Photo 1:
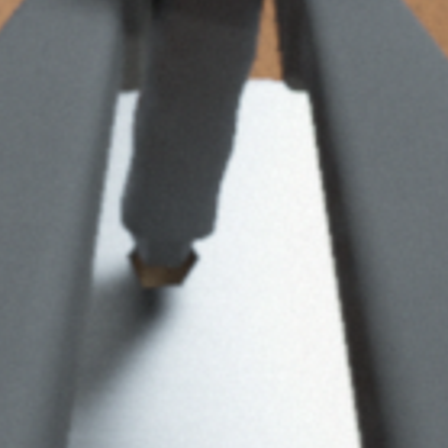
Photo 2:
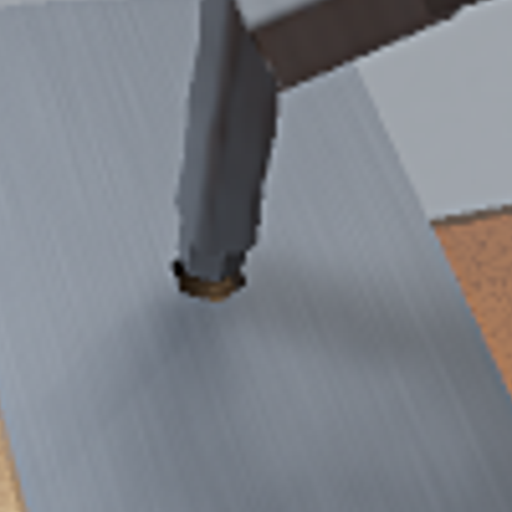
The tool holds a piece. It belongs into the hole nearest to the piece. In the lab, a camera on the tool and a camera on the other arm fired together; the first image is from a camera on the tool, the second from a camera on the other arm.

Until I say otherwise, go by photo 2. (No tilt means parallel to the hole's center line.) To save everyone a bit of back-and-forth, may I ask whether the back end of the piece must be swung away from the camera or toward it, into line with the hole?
Toward

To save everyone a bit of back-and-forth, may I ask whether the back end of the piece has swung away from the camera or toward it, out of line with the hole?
Away

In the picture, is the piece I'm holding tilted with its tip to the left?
No

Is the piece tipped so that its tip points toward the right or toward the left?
Its tip points toward the right.
